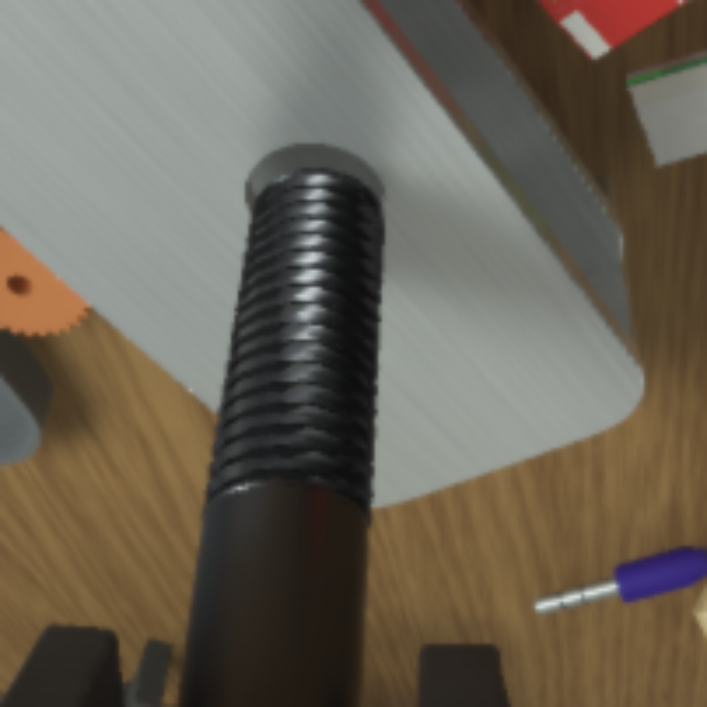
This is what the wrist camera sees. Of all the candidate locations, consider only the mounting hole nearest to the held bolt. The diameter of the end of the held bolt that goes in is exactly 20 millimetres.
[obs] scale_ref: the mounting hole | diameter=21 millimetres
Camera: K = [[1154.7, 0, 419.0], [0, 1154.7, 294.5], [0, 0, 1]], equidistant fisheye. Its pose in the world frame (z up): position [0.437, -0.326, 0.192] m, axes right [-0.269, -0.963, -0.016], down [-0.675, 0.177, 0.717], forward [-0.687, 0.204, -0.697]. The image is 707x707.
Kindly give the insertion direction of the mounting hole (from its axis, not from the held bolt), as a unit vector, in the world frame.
[0.00, 0.00, -1.00]
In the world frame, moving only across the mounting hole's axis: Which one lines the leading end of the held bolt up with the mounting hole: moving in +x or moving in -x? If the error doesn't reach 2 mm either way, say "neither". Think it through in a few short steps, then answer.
Move right ≈ -0.9 mm, along [-0.41, -0.91, 0.00]
Move away from the camera ≈ -0.5 mm, along [-0.91, 0.41, 0.00]
x: -0.9 × -0.41 + -0.5 × -0.91 = 0.8 mm
Answer: neither
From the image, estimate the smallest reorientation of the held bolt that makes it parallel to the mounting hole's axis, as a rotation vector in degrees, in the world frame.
[0, 0, 0]
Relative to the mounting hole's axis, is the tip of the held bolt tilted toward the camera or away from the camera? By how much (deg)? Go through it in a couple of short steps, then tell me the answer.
Tip at x=319, y=216
50 mm back along its center line: x=288, y=502
If it were straight, that would be at x=287, y=503
The difference has a component of 0.9 px toward the camera
At about 4.69 px/mm, that's 0.9 / 4.69 = 0.2 mm
Its rear end leans asin(0.2 / 50) = 0° that way
Answer: 0°
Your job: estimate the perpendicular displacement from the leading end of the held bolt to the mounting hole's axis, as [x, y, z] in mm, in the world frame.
[0.8, 0.6, 0.0]
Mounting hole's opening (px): x=315, y=198
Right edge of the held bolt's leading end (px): x=380, y=223
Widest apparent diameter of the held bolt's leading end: 124 px
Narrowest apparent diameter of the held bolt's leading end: 92 px
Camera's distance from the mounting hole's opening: 17.1 cm
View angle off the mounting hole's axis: 41°
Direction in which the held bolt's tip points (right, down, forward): [0.01, -0.71, 0.70]
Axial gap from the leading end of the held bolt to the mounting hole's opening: 3.2 mm
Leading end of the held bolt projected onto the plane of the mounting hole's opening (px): x=320, y=202
